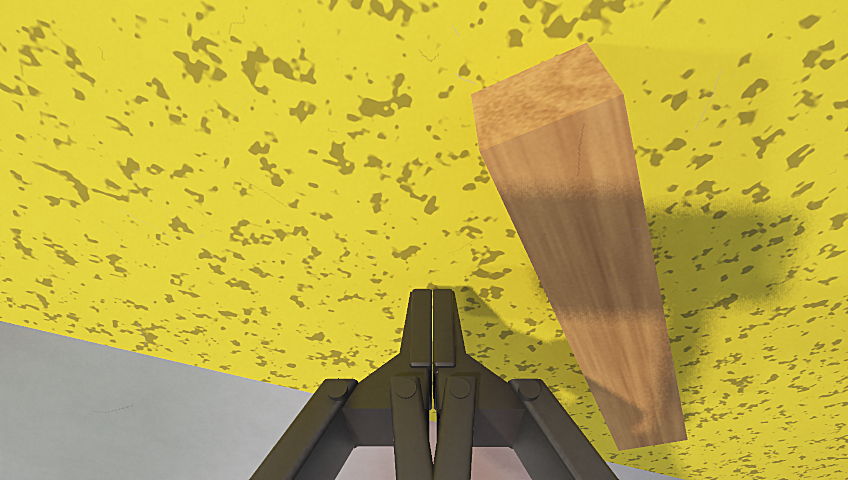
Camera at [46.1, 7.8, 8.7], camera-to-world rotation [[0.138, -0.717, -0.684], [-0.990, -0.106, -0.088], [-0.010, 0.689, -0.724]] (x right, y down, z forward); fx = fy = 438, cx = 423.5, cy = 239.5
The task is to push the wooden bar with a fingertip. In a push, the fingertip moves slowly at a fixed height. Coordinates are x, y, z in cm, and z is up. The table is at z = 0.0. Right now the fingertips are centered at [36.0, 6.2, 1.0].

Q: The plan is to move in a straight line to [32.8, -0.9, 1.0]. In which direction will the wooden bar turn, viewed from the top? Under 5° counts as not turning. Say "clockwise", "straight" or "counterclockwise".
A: counterclockwise

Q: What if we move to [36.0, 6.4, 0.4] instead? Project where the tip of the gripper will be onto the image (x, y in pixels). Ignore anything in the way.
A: [425, 296]

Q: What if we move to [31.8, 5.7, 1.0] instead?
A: [429, 386]

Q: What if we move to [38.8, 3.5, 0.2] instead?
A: [552, 232]
